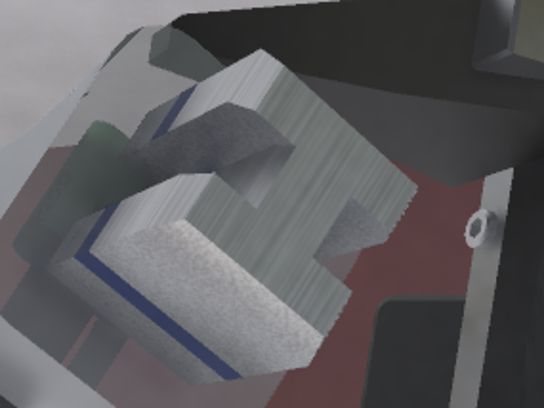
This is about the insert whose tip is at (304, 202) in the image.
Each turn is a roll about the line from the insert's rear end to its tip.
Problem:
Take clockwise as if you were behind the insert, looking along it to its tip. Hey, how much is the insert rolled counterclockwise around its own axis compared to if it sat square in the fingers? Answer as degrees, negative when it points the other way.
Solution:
25
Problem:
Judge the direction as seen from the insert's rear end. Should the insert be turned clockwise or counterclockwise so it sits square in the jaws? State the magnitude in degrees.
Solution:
Clockwise, 25°
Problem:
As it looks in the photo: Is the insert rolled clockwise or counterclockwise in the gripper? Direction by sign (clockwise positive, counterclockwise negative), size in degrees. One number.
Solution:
25
